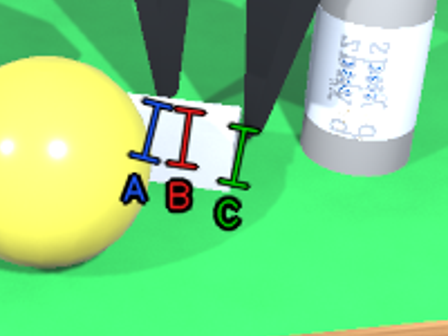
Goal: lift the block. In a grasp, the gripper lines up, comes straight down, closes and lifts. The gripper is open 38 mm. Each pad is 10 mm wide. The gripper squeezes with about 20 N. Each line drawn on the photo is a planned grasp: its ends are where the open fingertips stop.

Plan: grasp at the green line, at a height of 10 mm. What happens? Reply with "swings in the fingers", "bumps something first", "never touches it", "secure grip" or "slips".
secure grip
